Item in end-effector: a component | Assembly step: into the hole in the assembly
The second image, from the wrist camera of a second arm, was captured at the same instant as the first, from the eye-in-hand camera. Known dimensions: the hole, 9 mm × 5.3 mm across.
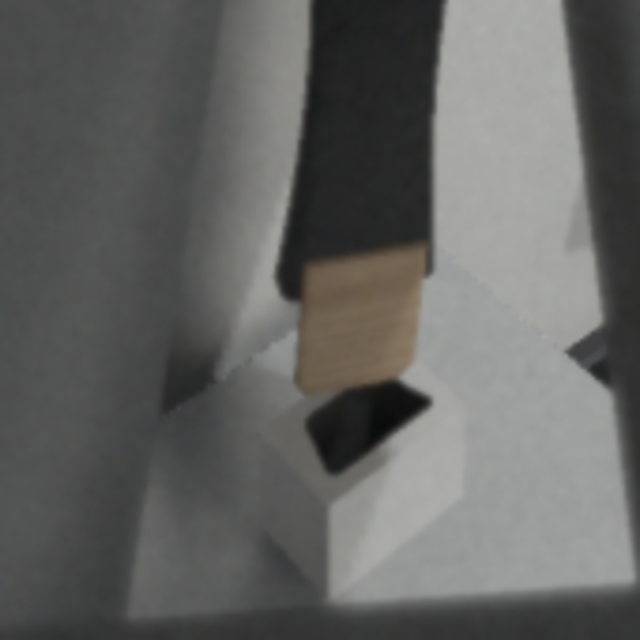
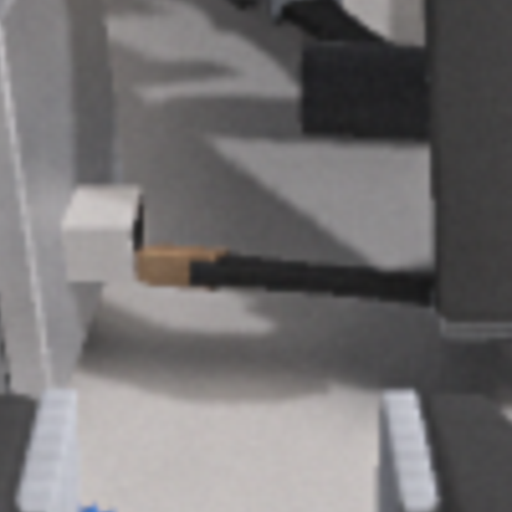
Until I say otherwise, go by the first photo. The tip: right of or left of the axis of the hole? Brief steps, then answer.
Tip at (347, 364), hole at (362, 416)
Gap along the axis ≈ 0.5 mm
Pushed straight in, it lands at (347, 370)
Its miss has a component of 15.2 px left
Scale that way ≈ 14.55 px/mm
Offset = 15.2 / 14.55 = 1.0 mm
Answer: Left
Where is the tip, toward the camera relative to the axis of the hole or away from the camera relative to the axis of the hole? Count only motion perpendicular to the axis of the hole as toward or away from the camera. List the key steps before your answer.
The first photo: tip at (347, 364), hole at (362, 416)
The second photo: tip at (142, 263), hole at (137, 233)
Let g be the gap along the axis, d the offset away from the first photo's camera, and s the offset to the right in the first photo
s ≈ -1.0 mm
In the first photo it looks 3.3 mm out along the axis: 0.67 g + 0.75 d = 3.3
In the second photo it looks 0.6 mm out along the axis: 0.98 g - 0.03 d - 0.18 s = 0.6
Solving: g = 0.5 mm, d = 3.9 mm
Answer: Away
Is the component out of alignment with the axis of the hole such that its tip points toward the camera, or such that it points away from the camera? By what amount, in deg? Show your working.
If it were straight, the component would be seen about 43° from end-on
It's seen about 49° from end-on
Its rear end leans 49 - 43 = 6° away from the camera, so its tip points toward the camera
Answer: Toward, 6°
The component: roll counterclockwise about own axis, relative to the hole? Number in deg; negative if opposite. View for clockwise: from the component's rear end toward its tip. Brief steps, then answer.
Across its tip, its midline runs from (296, 375) to (396, 354)
Matched to the hole, that would run from (305, 389) to (387, 341)
So it's rolled about 23° clockwise
Answer: -23
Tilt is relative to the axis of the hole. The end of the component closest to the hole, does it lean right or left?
It leans left.
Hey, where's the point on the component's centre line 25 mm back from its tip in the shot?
(374, 53)
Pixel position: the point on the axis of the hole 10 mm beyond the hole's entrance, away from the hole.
(362, 304)
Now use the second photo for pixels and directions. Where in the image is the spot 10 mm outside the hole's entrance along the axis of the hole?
(212, 233)
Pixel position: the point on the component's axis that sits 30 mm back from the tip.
(362, 282)
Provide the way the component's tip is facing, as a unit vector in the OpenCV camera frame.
[-0.99, -0.08, 0.09]
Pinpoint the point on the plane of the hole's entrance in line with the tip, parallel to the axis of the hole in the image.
(138, 263)
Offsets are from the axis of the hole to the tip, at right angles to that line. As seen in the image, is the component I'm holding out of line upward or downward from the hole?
downward
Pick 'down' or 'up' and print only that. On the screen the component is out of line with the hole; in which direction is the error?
down
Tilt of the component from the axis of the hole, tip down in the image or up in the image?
Up
